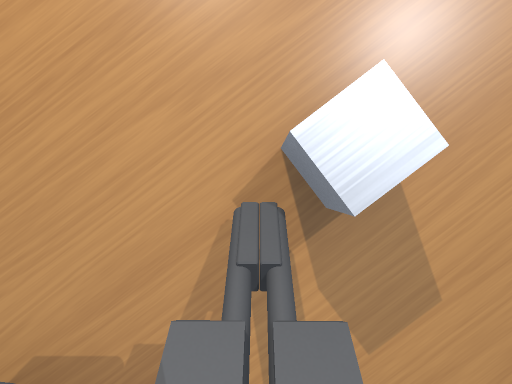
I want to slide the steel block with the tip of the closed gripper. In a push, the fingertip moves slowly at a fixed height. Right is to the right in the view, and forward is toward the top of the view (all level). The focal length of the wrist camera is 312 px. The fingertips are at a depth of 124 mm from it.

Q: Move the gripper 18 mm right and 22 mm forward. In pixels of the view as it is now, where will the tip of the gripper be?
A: [305, 160]

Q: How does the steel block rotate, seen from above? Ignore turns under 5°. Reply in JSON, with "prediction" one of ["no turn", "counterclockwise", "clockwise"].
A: {"prediction": "clockwise"}

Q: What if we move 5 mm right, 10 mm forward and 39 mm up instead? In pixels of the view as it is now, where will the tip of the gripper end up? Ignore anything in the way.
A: [276, 190]
